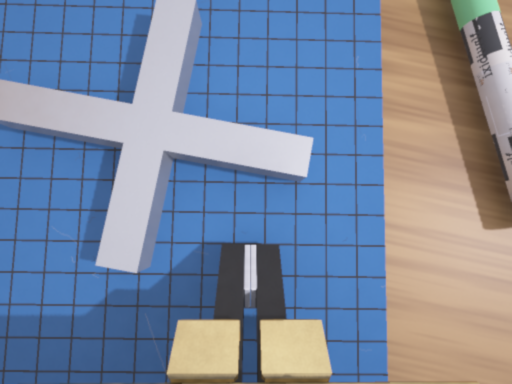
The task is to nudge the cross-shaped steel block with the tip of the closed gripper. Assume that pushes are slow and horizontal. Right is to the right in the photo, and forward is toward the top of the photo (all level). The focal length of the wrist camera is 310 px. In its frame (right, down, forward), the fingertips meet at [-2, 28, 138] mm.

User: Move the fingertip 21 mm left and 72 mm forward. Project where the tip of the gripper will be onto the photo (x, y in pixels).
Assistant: [205, 96]

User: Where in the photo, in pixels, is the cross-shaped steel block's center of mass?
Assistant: [154, 132]

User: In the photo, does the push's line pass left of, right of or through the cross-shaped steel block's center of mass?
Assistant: Right of it

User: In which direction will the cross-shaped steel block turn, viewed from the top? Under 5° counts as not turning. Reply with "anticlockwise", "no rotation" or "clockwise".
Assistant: anticlockwise

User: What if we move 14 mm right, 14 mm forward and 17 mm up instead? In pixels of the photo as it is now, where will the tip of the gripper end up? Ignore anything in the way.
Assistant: [285, 223]

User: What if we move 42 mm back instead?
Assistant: [250, 351]
